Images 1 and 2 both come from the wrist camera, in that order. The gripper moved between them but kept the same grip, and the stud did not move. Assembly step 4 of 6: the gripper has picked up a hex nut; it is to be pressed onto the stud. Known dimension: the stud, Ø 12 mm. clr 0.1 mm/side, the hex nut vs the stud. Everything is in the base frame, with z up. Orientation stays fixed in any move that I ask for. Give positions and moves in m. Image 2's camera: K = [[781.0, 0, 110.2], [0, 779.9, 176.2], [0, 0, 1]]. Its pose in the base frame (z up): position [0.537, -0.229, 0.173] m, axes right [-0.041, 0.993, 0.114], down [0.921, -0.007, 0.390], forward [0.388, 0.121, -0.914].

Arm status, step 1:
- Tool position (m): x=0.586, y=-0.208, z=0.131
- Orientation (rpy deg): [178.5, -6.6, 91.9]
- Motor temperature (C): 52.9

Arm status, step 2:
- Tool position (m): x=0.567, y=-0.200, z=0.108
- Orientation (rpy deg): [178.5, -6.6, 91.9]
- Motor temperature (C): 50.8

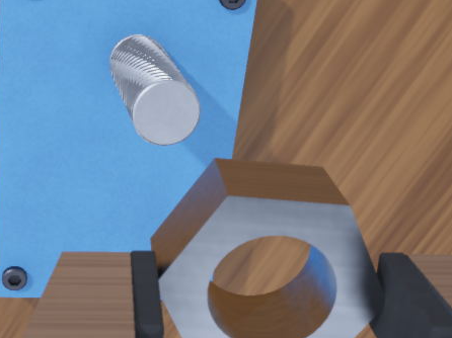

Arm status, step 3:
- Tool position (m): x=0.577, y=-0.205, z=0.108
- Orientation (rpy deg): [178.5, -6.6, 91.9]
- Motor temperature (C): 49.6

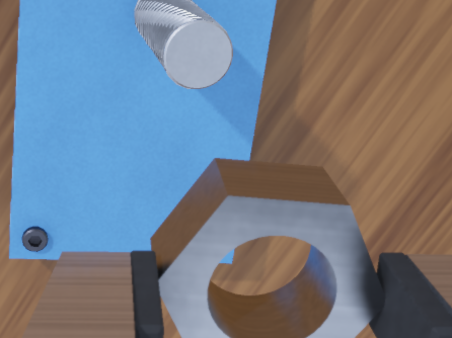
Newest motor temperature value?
49.6 C

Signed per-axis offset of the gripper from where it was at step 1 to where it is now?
x=-0.009, y=0.003, z=-0.023
